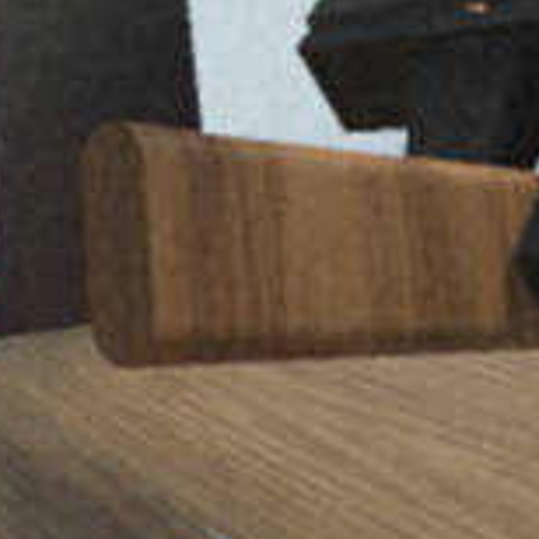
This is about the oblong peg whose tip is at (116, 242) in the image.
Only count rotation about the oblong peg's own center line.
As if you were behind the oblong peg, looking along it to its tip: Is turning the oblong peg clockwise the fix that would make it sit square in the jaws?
No
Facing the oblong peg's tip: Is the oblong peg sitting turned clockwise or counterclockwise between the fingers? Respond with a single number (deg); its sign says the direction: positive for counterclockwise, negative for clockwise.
+4
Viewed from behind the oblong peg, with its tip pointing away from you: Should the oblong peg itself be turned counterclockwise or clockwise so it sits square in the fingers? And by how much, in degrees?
Counterclockwise, 4 degrees
